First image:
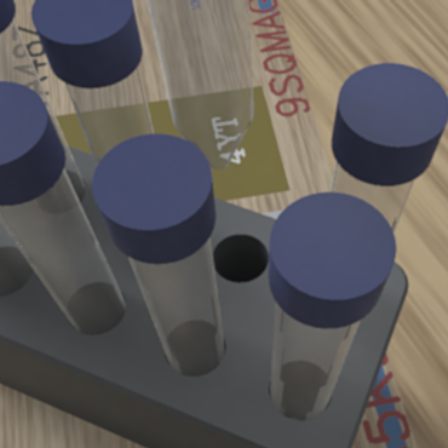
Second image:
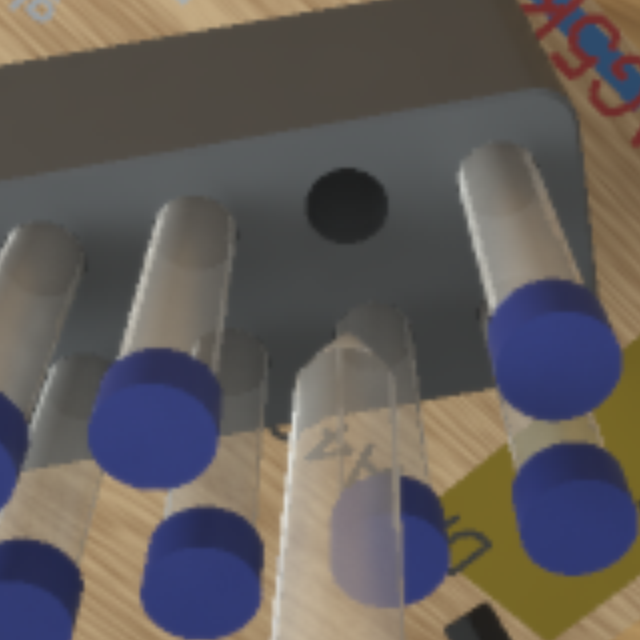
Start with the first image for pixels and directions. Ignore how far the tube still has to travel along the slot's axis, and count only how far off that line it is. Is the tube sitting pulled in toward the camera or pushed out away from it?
Pulled in toward the camera, 3 mm.
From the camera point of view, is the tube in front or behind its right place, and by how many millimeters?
In front, 3 mm
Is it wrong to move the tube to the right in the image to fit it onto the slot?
No
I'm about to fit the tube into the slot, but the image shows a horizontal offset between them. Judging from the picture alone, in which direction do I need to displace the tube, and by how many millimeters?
Right, 3 mm.
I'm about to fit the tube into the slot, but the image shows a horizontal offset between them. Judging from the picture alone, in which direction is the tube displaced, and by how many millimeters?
Left, 3 mm.
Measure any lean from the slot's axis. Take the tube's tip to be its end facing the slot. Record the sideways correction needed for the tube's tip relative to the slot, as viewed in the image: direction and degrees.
Left, 2°
